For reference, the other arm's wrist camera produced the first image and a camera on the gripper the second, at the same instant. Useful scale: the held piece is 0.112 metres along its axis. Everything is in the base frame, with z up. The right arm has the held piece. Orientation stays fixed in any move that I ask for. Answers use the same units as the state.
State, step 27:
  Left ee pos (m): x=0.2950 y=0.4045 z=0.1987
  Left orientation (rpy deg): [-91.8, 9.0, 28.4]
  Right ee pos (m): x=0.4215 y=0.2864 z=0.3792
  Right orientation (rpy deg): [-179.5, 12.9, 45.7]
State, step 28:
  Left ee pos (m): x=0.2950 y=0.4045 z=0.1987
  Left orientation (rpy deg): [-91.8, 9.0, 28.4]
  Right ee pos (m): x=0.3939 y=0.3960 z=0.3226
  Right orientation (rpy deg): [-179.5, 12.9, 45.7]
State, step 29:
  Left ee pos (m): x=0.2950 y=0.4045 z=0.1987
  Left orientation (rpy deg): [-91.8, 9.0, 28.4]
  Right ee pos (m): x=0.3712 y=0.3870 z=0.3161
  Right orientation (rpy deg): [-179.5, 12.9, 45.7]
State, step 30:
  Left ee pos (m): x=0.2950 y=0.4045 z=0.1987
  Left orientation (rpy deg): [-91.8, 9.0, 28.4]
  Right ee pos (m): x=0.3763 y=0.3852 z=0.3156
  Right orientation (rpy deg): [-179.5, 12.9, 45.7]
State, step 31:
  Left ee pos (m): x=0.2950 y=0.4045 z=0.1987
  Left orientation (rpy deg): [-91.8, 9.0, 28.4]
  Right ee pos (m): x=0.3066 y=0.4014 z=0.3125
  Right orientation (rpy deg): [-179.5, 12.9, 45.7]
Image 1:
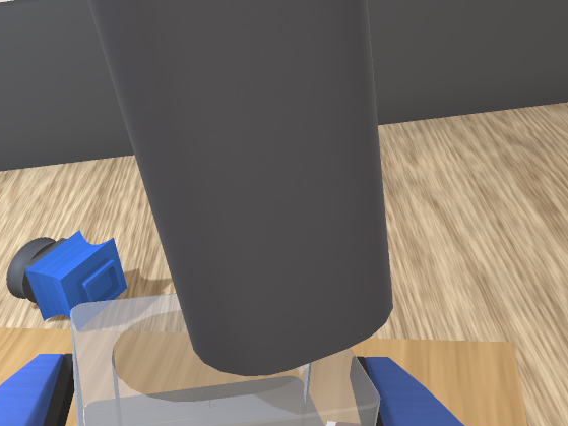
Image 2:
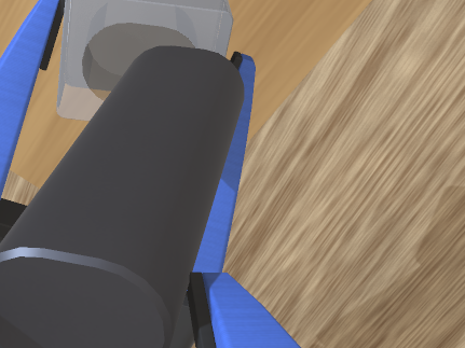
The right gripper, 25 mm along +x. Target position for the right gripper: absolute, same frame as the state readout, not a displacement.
x=0.3316 y=0.4014 z=0.3125
